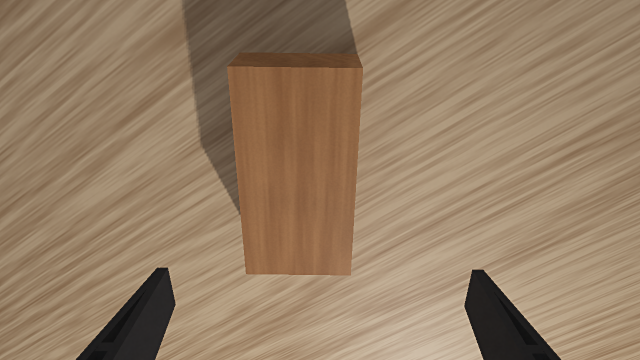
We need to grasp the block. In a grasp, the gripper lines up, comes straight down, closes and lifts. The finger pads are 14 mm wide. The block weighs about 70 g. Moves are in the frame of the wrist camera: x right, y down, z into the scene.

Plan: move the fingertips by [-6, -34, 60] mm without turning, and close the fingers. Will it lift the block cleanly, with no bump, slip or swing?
Yes.

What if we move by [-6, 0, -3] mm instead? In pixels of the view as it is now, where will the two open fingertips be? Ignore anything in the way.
[148, 288] and [451, 290]

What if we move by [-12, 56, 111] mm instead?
[221, 334] and [375, 335]
